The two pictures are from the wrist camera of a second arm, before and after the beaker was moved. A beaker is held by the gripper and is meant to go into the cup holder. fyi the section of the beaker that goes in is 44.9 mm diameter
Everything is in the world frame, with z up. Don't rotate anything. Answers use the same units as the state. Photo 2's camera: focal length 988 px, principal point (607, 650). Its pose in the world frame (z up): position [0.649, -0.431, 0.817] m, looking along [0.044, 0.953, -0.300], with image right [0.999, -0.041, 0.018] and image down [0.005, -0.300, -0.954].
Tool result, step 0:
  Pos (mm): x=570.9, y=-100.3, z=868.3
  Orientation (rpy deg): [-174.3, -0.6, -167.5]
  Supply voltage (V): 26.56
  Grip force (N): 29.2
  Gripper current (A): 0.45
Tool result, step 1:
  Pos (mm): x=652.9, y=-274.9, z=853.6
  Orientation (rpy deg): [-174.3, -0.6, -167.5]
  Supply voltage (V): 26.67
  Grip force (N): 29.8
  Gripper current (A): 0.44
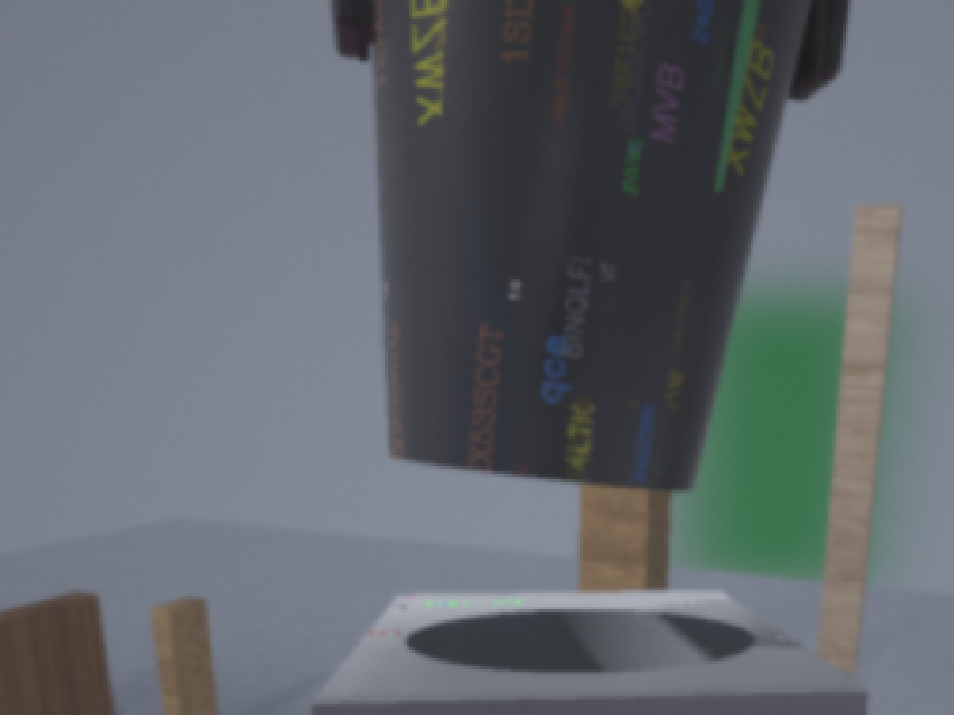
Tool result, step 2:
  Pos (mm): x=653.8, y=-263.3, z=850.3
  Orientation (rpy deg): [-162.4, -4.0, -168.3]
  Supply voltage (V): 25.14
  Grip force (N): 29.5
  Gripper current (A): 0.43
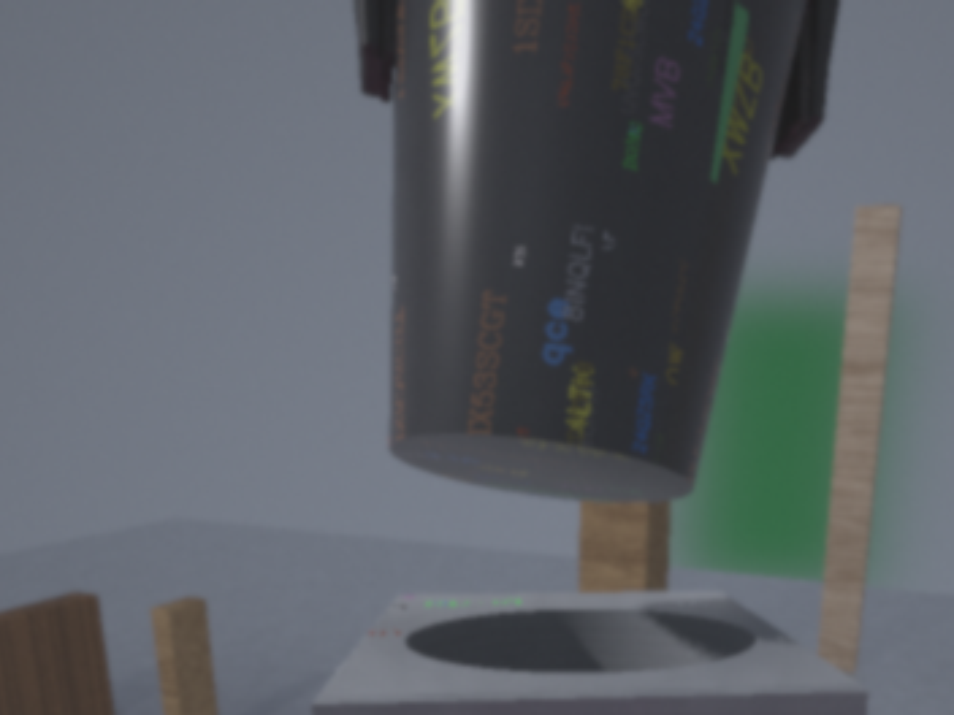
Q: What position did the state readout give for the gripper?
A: x=653.8, y=-263.3, z=850.3

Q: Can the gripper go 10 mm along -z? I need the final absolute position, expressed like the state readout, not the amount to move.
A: x=653.8, y=-263.3, z=840.3

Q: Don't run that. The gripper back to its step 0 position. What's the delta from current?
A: x=-82.9, y=163.0, z=18.0
